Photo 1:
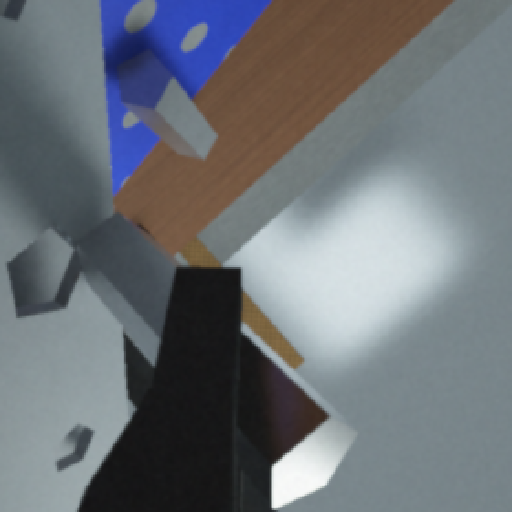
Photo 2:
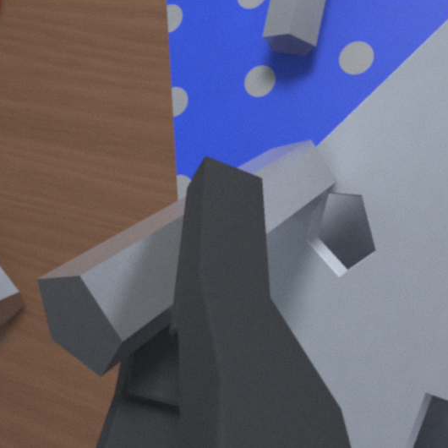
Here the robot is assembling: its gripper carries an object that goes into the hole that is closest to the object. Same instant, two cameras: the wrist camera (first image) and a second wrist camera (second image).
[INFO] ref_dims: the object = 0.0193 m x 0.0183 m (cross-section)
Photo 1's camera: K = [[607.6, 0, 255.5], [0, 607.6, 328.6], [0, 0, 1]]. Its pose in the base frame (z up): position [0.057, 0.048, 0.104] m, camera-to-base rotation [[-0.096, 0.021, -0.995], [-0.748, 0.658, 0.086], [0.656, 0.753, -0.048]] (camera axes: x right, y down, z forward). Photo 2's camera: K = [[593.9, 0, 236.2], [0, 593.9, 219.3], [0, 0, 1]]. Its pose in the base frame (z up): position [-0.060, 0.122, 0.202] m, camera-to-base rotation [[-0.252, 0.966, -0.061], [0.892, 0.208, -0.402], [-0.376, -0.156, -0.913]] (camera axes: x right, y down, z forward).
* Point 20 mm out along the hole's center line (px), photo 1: x=112, y=308
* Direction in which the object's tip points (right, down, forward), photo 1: [-0.58, -0.55, 0.60]
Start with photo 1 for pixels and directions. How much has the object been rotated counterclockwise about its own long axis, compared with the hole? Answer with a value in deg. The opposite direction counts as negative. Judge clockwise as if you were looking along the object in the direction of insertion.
9.2
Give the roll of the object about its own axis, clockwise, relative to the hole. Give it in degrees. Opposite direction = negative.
-9.2
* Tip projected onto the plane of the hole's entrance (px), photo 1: x=104, y=246
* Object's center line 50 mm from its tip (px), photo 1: x=231, y=375
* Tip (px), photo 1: x=113, y=250
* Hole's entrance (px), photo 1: x=47, y=274
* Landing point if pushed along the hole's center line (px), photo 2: x=308, y=174
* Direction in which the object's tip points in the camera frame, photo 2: [0.56, -0.38, 0.73]
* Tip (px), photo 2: x=300, y=175
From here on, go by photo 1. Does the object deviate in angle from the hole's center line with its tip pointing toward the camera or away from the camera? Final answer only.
Away
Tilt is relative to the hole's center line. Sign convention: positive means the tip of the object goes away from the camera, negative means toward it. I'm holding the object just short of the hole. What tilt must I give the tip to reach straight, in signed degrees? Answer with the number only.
-12.7
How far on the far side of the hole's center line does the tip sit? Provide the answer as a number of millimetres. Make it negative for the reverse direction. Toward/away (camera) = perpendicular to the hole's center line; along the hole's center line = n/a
12.4
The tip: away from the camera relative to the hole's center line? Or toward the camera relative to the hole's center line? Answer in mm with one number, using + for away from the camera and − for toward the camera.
12.4
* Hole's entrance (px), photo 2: x=339, y=231
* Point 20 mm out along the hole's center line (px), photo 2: x=281, y=243
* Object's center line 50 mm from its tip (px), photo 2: x=173, y=259
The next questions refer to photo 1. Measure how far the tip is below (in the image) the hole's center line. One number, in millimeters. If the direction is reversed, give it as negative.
-11.5
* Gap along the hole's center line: 2.9 mm
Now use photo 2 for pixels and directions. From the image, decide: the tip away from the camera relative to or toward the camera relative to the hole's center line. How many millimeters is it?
Away, 7.1 mm
